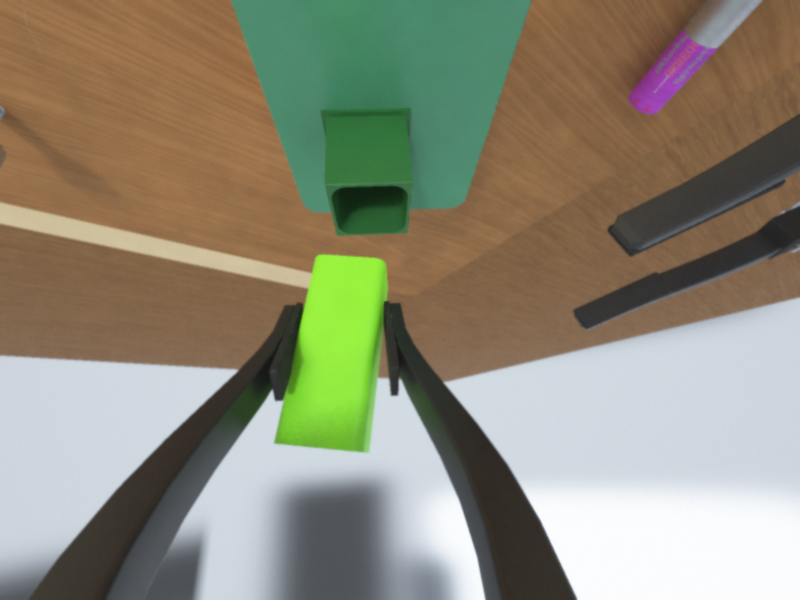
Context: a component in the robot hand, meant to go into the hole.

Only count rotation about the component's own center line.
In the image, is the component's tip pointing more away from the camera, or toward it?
away

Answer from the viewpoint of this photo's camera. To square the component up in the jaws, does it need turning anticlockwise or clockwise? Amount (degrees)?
clockwise, 5°

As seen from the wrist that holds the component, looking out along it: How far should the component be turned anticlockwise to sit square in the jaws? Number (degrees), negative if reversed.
-5
